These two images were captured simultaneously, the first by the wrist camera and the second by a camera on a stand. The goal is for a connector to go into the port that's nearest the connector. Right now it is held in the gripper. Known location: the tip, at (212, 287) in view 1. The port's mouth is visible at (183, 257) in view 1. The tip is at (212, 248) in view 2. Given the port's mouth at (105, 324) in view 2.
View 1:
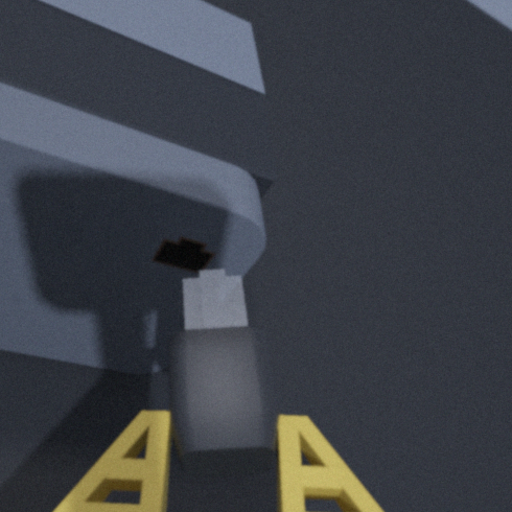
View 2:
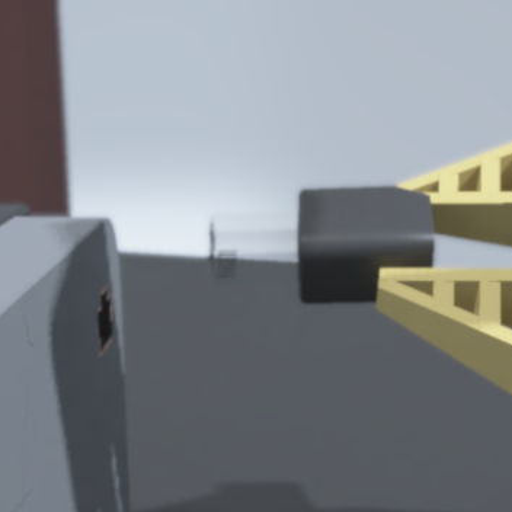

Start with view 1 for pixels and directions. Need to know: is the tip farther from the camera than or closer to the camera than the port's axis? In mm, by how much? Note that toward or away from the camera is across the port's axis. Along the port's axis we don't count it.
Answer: closer, 12.2 mm
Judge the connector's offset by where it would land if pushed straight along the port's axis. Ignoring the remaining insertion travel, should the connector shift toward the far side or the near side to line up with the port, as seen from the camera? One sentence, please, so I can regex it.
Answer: It should shift toward the far side.
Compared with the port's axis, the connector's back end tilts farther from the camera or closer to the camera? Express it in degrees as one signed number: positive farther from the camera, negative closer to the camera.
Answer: -2
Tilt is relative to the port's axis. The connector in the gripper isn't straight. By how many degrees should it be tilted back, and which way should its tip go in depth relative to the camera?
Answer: 2°, tip toward the camera
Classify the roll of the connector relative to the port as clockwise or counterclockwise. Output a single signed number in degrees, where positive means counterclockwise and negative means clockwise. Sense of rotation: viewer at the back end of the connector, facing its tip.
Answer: 27
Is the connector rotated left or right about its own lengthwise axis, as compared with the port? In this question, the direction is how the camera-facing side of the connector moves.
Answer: left
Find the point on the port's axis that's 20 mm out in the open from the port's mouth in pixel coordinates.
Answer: (185, 324)
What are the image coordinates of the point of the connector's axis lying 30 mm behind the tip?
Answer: (223, 422)
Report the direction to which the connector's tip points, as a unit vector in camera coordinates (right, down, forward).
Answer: [-0.04, -0.79, 0.61]
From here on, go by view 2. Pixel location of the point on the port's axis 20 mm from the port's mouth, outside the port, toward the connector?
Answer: (216, 325)
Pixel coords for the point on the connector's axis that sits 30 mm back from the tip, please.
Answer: (387, 243)
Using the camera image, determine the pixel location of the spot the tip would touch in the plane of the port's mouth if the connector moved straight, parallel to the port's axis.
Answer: (101, 248)
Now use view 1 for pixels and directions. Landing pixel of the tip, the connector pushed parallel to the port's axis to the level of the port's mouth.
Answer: (207, 219)
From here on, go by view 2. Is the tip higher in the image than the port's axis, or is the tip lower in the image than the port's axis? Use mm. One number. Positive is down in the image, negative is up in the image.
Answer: -13.3
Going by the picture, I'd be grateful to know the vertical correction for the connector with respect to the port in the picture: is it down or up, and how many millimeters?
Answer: Down, 13.3 mm
